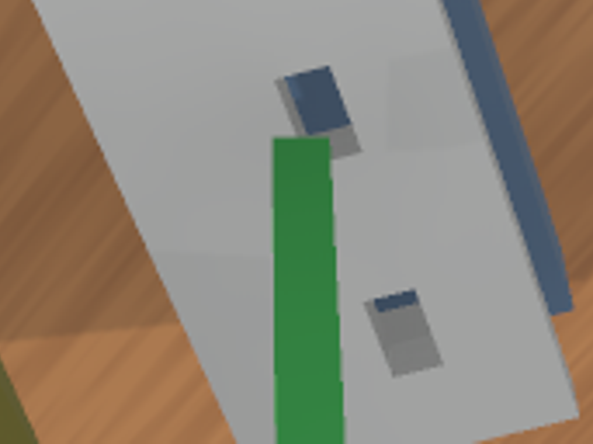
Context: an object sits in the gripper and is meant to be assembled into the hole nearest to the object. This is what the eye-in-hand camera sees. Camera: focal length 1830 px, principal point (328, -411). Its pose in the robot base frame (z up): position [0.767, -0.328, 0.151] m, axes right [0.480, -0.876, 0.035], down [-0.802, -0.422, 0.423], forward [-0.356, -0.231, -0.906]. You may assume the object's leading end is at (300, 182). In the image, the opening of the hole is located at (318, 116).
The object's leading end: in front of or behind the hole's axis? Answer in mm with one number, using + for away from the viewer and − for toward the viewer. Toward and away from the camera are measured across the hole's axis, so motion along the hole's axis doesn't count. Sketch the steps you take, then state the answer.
Tip at (300, 182), hole at (318, 116)
Gap along the axis ≈ 6.9 mm
Pushed straight in, it lands at (299, 127)
Its miss has a component of 10.1 px away from the viewer
Scale that way ≈ 8.76 px/mm
Offset = 10.1 / 8.76 = 1.2 mm
Answer: 1.2

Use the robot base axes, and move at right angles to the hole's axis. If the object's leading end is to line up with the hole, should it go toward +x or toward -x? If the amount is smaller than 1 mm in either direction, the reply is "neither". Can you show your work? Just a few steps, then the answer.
Move to the right ≈ 1.8 mm, along [0.50, -0.86, 0.00]
Move away from the viewer ≈ -1.2 mm, along [-0.86, -0.50, 0.00]
x: 1.8 × 0.5 + -1.2 × -0.86 = 1.9 mm
Answer: +x

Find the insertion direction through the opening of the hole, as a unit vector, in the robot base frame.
[0.00, 0.00, -1.00]

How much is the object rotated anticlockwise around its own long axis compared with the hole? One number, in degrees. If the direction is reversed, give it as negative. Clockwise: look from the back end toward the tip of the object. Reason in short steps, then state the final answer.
Across its tip, its midline runs from (272, 183) to (329, 182)
Matched to the hole, that would run from (273, 189) to (328, 176)
So it's rolled about 17° clockwise
Answer: -17

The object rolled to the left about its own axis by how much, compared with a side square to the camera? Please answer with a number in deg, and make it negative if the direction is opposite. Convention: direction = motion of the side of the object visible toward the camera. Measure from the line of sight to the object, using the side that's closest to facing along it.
-1

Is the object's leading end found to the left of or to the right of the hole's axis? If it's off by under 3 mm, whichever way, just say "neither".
neither

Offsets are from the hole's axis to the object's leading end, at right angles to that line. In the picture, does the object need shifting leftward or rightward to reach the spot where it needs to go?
It needs shifting rightward.
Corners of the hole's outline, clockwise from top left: (274, 79), (329, 65), (362, 152), (308, 166)
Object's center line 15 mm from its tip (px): (305, 319)
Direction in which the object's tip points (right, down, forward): [-0.03, -0.42, 0.91]
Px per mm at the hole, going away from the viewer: 8.8
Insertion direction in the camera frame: [-0.03, -0.42, 0.91]
